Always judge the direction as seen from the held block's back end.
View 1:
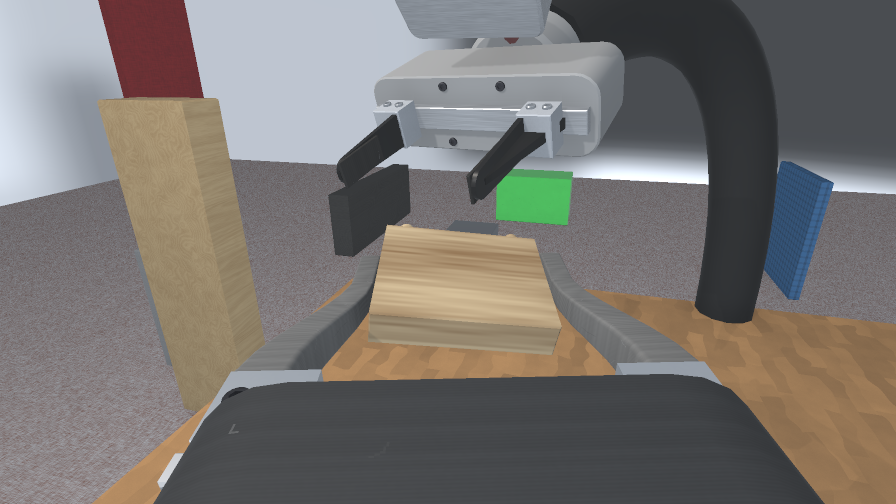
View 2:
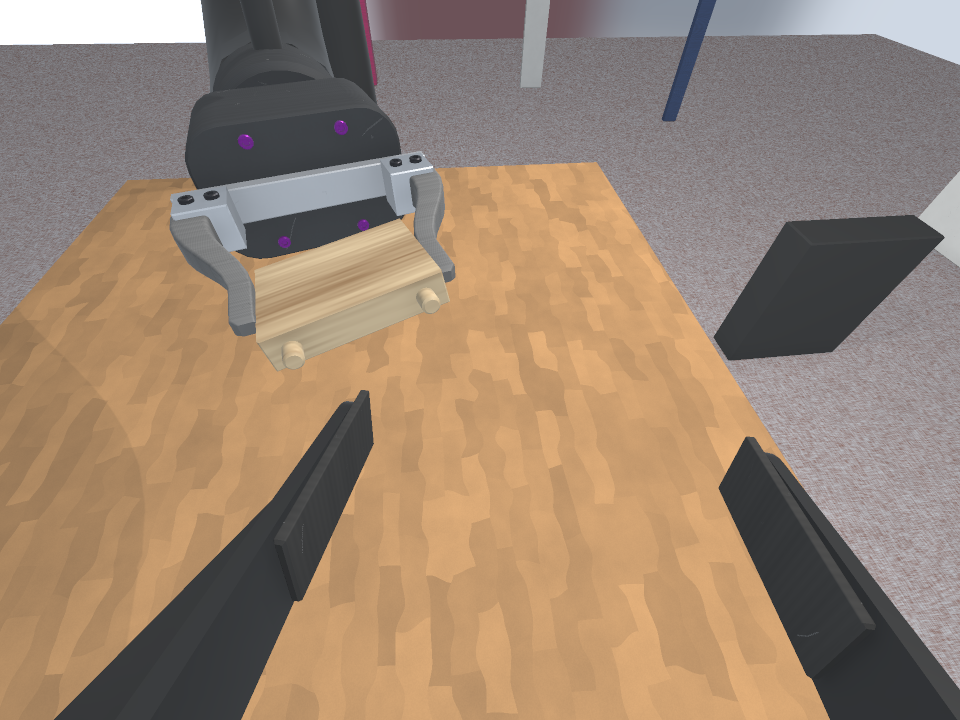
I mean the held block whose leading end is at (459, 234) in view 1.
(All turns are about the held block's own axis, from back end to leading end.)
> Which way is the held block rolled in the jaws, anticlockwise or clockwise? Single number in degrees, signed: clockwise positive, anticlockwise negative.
7
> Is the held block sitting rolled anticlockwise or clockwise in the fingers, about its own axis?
Clockwise
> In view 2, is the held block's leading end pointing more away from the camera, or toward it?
Toward
